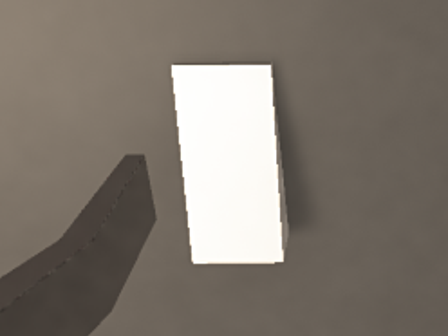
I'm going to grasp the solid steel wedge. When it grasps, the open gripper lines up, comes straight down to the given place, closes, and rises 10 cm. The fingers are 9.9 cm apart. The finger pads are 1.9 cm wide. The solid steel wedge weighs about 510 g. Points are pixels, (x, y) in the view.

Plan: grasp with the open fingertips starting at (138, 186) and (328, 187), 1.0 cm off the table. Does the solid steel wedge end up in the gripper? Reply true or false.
true
